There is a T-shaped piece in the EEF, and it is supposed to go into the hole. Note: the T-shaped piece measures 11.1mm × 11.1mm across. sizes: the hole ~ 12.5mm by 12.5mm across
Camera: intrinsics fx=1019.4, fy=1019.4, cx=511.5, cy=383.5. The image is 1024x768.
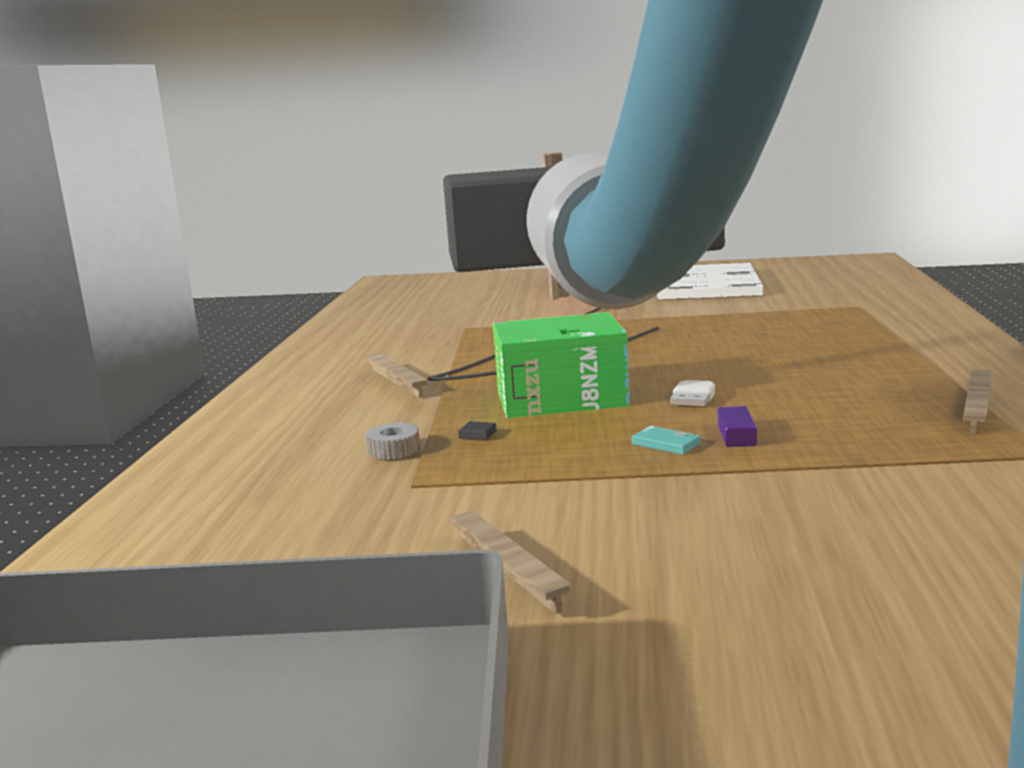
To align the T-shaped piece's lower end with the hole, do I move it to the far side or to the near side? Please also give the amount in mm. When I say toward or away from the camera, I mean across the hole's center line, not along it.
Hard to tell from this view: probably between 8.0 mm to the near side and 3.0 mm to the far side. I'd look again from closer, or from another side.

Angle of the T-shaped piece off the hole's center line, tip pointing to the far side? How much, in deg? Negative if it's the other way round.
0

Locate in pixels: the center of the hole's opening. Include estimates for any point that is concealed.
(570, 331)

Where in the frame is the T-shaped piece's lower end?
(560, 297)

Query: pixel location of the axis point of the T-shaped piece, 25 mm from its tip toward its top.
(558, 256)

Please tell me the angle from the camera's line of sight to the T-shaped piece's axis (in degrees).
77

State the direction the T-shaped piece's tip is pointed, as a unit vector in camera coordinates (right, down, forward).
[0.07, 0.95, 0.30]

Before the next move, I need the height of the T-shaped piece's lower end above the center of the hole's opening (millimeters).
21.8

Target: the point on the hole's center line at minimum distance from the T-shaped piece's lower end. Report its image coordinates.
(568, 296)

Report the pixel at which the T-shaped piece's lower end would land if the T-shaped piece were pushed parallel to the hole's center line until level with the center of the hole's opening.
(562, 331)
